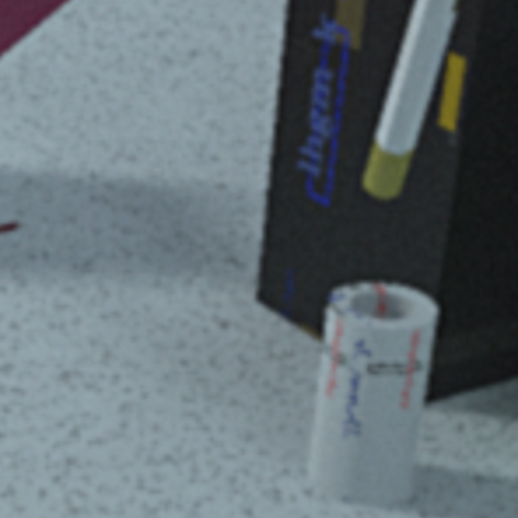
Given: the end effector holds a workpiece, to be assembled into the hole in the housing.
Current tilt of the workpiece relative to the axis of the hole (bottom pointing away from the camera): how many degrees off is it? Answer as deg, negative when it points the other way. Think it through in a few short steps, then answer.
If it were straight, the workpiece would be seen about 69° from end-on
It's seen about 51° from end-on
Its rear end leans 69 - 51 = 18° nearer to the camera, so its bottom points further from the camera
Final answer: 18
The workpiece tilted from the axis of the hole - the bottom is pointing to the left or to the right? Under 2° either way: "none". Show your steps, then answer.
Bottom at [380, 188]
30 mm back along its center line: [419, 62]
If it were straight, that would be at [401, 35]
The difference has a component of 21.3 px to the right
At about 5.56 px/mm, that's 21.3 / 5.56 = 3.8 mm
Its rear end leans asin(3.8 / 30) = 7° that way, so its bottom points to the left
Final answer: Left
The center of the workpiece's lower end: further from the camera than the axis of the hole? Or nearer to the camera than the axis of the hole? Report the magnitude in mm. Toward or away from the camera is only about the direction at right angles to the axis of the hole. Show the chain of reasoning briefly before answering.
Bottom at [380, 188], hole at [382, 305]
Gap along the axis ≈ 28.6 mm
Pushed straight in, it lands at [362, 324]
Its miss has a component of 21.4 px nearer to the camera
Scale that way ≈ 2.11 px/mm
Offset = 21.4 / 2.11 = 10.1 mm
Final answer: 10.1 mm nearer
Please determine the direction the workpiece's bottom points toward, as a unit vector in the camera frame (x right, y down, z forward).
[-0.10, 0.63, 0.77]
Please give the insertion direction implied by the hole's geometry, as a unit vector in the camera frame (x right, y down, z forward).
[-0.04, 0.85, 0.53]
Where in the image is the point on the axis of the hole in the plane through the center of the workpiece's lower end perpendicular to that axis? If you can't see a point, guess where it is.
[401, 171]
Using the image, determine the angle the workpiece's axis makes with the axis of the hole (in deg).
19
